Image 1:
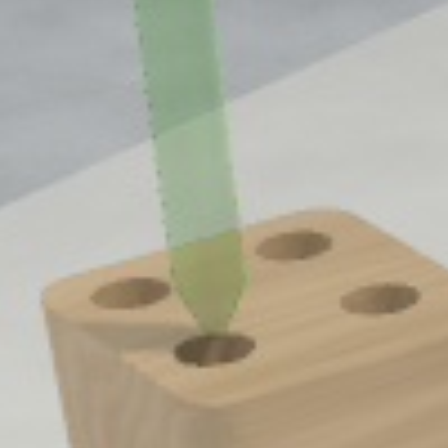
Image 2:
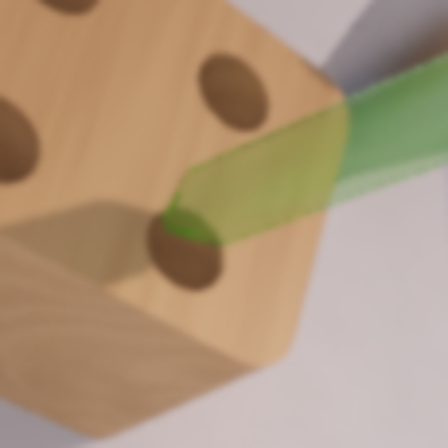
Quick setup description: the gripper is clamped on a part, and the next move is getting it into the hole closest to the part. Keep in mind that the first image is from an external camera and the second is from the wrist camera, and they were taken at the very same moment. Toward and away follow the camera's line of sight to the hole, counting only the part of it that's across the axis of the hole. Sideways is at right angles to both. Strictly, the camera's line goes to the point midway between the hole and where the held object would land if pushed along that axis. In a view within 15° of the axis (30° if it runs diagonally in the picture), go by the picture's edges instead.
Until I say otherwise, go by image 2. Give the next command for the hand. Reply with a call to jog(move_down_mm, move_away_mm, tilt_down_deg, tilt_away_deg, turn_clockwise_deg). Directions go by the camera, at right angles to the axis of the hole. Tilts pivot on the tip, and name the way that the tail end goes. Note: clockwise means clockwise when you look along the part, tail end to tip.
jog(4.0, 0.0, -7, -3, 0)
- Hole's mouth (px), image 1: (214, 349)
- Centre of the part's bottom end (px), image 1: (216, 336)
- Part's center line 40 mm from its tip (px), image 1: (183, 82)
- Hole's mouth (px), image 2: (186, 249)
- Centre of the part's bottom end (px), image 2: (169, 222)
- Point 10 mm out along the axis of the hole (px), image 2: (225, 224)
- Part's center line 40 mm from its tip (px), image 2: (383, 136)
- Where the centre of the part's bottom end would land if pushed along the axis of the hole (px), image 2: (167, 223)
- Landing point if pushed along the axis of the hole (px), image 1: (216, 338)
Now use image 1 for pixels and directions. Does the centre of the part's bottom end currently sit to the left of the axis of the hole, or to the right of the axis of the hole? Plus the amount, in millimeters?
Right, 0.6 mm
